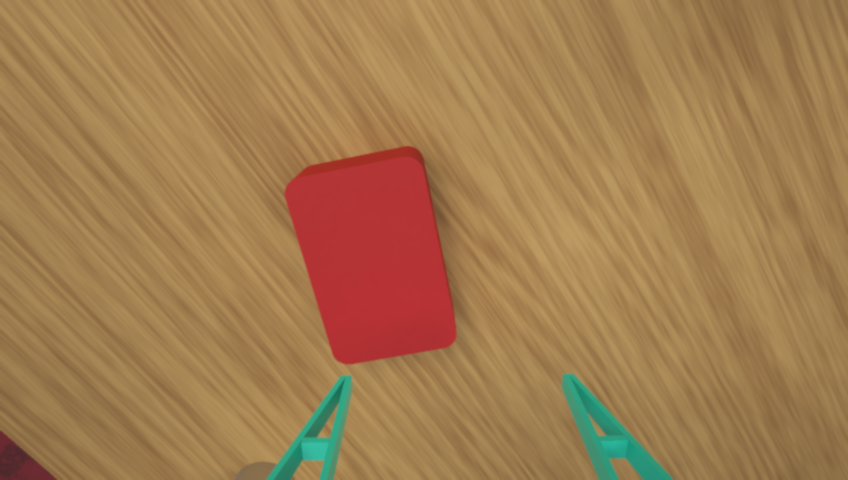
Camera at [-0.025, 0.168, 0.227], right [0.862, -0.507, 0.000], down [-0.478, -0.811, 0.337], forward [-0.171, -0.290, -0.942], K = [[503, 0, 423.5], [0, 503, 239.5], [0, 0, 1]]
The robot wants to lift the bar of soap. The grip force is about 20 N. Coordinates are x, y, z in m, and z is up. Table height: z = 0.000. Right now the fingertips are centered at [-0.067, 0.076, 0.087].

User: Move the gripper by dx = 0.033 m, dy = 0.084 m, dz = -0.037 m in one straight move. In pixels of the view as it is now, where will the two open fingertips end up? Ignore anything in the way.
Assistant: [310, 93] and [514, 91]

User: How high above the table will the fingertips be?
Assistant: 0.050 m

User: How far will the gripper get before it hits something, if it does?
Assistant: All the way

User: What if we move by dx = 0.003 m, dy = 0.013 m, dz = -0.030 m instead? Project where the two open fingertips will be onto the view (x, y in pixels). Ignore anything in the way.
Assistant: [350, 305] and [533, 304]

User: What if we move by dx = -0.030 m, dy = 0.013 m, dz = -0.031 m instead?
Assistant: [279, 342] and [456, 340]
